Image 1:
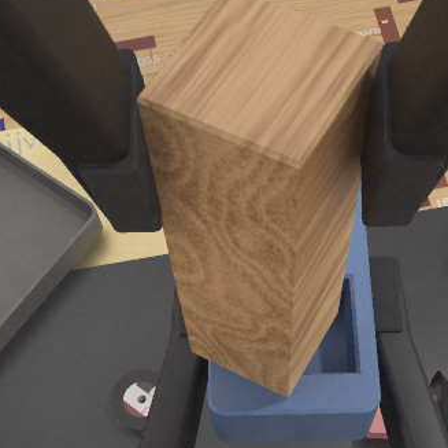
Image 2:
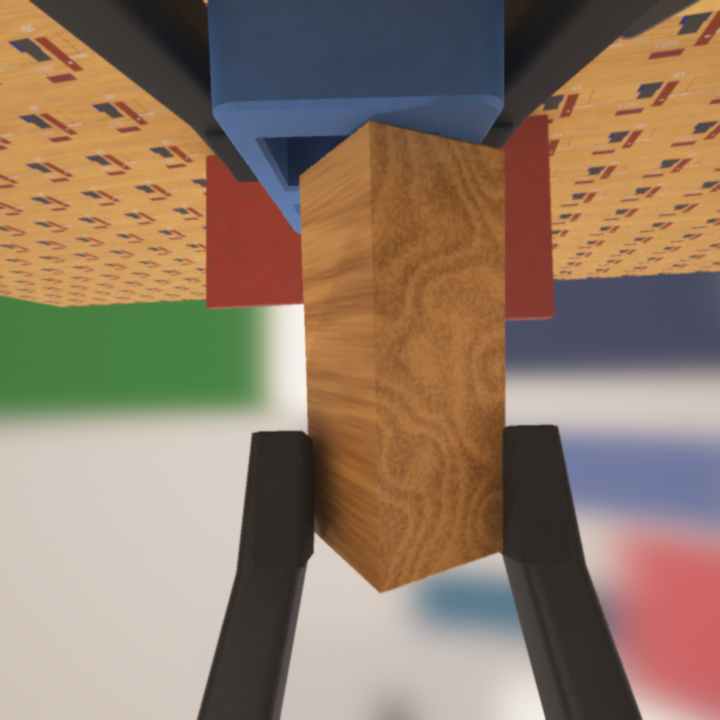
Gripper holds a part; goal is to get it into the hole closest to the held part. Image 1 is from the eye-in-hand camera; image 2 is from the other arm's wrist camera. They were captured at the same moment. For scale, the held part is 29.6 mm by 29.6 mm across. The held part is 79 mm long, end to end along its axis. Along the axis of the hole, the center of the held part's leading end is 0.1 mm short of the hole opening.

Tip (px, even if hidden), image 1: [265, 333]
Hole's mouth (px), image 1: [298, 323]
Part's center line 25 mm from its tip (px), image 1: [264, 277]
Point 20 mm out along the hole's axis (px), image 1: [302, 278]
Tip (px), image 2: [395, 161]
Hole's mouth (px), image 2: [349, 167]
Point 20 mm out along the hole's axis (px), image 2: [352, 264]
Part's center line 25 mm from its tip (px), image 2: [397, 286]
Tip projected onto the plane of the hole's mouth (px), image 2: [395, 160]
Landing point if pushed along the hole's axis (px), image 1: [265, 333]
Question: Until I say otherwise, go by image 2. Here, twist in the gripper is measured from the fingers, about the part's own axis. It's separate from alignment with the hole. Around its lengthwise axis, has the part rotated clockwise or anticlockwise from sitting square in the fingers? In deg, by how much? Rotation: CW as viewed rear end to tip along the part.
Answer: 29 deg clockwise
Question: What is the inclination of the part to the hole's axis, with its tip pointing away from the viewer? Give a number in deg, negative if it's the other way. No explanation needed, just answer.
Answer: 0
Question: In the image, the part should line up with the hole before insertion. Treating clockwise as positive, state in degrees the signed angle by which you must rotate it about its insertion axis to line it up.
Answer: -29°
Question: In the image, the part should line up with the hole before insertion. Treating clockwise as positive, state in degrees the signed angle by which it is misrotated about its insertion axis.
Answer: +29°
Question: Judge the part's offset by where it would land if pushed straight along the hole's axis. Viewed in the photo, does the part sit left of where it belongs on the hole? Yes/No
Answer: No
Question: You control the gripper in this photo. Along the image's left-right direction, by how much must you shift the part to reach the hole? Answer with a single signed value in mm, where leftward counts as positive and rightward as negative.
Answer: +9.4 mm
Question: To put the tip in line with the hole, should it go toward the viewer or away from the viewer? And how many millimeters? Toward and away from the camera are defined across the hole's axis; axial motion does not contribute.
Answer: 2.9 mm away
